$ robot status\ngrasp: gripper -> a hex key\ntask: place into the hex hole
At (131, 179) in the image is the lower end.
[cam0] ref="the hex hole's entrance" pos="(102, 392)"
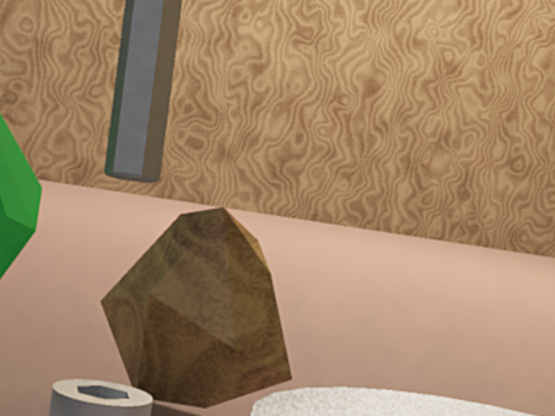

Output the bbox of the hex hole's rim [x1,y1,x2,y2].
[76, 385, 129, 399]
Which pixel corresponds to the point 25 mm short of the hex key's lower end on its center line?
(150, 25)
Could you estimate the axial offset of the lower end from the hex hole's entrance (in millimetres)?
35 mm
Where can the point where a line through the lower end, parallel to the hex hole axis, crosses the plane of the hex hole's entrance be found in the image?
(100, 387)
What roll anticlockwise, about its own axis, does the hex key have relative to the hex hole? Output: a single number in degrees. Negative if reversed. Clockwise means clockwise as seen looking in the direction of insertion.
13
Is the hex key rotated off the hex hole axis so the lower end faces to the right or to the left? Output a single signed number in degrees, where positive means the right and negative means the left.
1
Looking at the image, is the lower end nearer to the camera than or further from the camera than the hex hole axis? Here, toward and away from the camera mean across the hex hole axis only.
further
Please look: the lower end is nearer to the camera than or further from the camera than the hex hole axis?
further
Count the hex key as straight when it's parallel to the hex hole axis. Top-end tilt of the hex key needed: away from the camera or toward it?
The top end needs tilting 8° toward the camera.
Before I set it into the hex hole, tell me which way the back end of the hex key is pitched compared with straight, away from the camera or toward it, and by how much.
Away from the camera by 8°
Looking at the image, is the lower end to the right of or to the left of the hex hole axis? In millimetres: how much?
left, 1 mm
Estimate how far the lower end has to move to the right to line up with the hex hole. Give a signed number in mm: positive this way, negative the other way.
1
